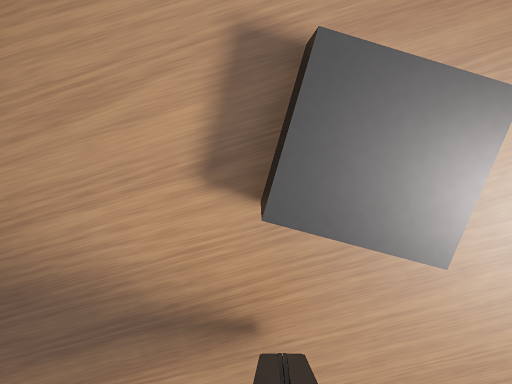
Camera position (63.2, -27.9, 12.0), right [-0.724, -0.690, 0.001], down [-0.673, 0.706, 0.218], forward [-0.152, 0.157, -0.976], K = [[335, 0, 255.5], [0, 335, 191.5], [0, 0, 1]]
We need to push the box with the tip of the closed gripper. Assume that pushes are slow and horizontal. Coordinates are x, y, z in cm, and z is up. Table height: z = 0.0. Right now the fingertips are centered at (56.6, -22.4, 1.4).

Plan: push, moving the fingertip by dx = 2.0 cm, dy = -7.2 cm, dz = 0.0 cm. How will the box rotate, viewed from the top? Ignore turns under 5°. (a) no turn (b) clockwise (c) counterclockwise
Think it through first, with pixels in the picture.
The push goes from (281, 357) to (395, 178).
In the picture, it goes mostly up.
The center of mass is at (374, 153).
The push's line passes right of the center of mass.
Pushing up, right of the center of mass, turns it counterclockwise.
Answer: c
